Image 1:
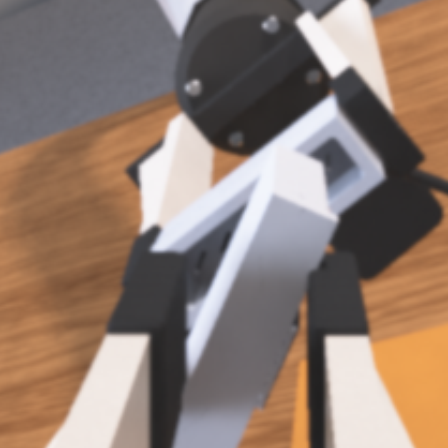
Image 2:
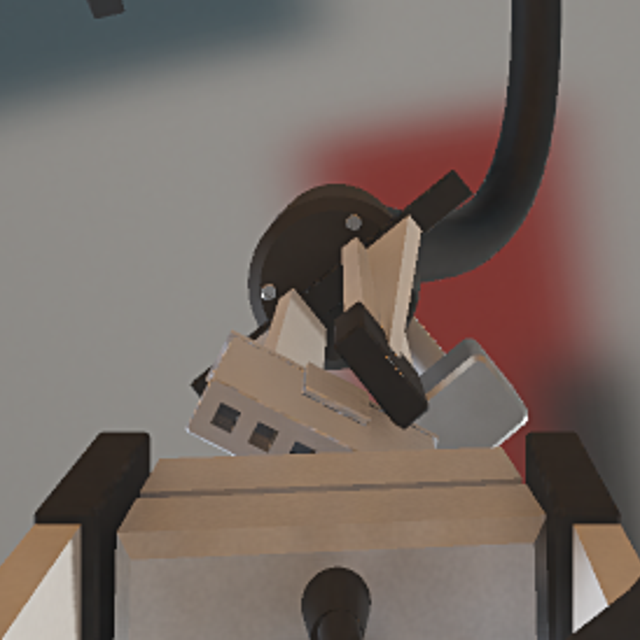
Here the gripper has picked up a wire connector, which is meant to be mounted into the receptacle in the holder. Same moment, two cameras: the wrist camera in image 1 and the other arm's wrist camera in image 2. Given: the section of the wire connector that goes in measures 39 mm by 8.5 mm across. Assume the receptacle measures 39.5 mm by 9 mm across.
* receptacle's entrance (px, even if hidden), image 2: [333, 508]
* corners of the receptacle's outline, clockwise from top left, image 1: [158, 271], [333, 134], [365, 175], [189, 312]
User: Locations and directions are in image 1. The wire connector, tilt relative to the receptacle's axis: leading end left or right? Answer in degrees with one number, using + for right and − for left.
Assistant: -3
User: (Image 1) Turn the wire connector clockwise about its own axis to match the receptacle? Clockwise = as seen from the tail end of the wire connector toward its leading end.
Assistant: yes
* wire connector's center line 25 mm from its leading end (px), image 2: [322, 407]
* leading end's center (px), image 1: [250, 263]
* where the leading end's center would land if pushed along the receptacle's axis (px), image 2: [318, 498]
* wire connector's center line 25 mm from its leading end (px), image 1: [240, 348]
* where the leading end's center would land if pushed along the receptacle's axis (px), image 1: [257, 235]
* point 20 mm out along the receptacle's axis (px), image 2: [331, 455]
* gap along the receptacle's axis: 12 mm
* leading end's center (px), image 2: [319, 465]
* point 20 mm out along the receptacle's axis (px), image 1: [249, 271]
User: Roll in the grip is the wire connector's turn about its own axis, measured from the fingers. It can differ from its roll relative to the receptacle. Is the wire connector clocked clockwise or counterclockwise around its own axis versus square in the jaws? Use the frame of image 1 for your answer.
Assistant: clockwise
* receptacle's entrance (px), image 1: [261, 223]
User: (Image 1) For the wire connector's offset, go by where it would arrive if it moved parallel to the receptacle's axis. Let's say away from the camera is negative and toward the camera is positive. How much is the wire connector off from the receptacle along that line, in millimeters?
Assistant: -2 mm
